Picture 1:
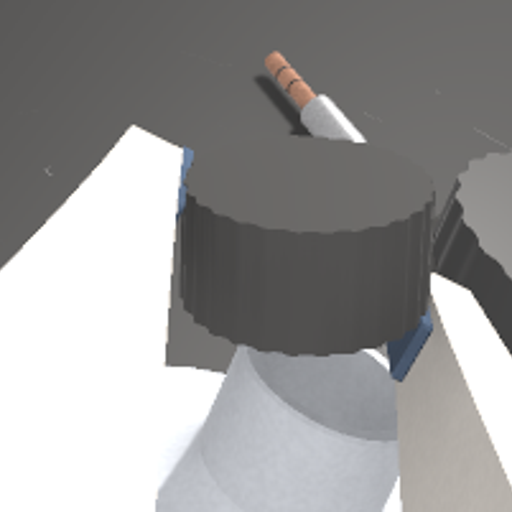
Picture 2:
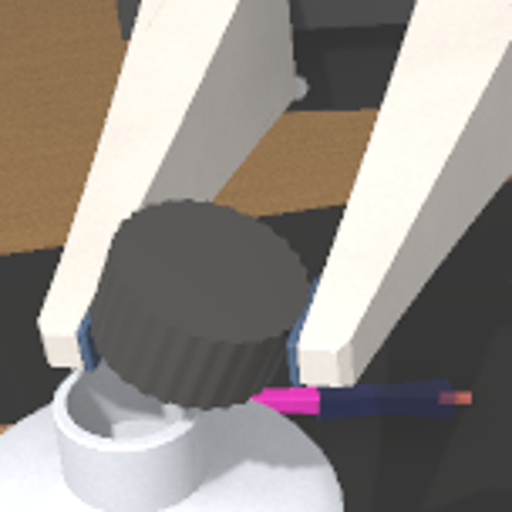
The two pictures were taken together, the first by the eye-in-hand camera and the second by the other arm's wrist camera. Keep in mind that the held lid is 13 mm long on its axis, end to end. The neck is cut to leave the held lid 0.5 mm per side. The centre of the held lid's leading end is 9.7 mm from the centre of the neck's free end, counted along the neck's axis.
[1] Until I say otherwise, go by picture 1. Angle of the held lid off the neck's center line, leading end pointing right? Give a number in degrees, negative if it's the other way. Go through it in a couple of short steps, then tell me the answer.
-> Leading end at (304, 292)
10 mm back along its center line: (308, 204)
If it were straight, that would be at (340, 212)
The difference has a component of 32.6 px left
At about 9.38 px/mm, that's 32.6 / 9.38 = 3.5 mm
Its rear end leans asin(3.5 / 10) = 20° that way, so its leading end points right
Answer: +20
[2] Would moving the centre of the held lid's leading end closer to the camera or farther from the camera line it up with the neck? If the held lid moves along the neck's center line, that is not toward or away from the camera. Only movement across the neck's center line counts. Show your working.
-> Picture 1: leading end at (304, 292), neck at (334, 375)
Picture 2: leading end at (183, 336), neck at (128, 397)
Let g be the gap along the axis, d the offset away from picture 1's camera, and s the offset to the right in picture 1
s ≈ -6.7 mm
In picture 1 it looks 6.1 mm out along the axis: 0.89 g + 0.46 d + 0.01 s = 6.1
In picture 2 it looks 7.5 mm out along the axis: 0.77 g - 0.5 d + 0.39 s = 7.5
Solving: g = 9.7 mm, d = -5.3 mm
Answer: Farther
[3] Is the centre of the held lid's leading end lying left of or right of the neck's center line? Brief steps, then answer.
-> Leading end at (304, 292), neck at (334, 375)
Gap along the axis ≈ 9.7 mm
Pushed straight on, it lands at (270, 368)
Its miss has a component of 61.1 px left
Scale that way ≈ 9.12 px/mm
Offset = 61.1 / 9.12 = 6.7 mm
Answer: Left
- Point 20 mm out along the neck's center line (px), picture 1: (405, 221)
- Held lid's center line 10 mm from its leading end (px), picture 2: (205, 283)
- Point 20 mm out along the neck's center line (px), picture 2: (115, 281)
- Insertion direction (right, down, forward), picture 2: [0.15, 0.73, 0.67]
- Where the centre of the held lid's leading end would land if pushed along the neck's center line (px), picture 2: (187, 390)
